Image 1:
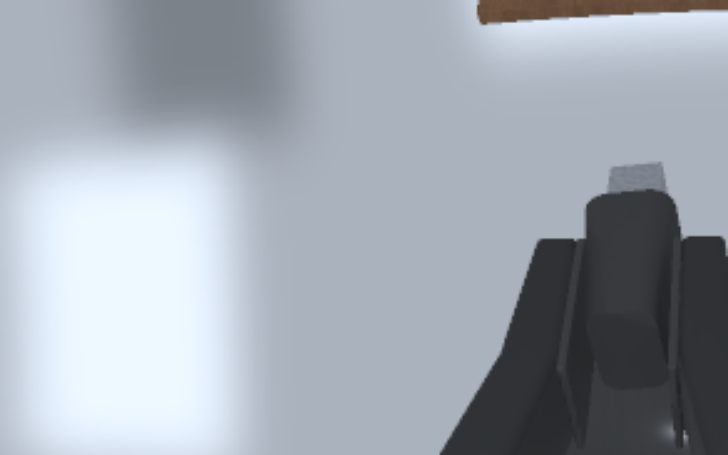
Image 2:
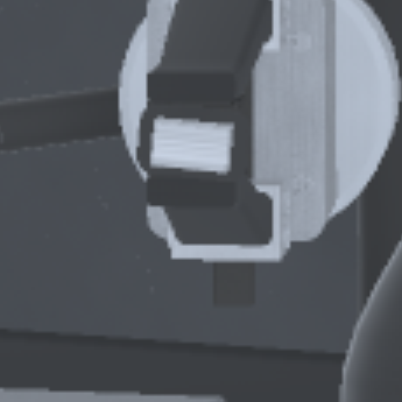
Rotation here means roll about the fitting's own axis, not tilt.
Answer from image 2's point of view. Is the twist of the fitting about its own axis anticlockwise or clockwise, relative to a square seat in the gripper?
Clockwise
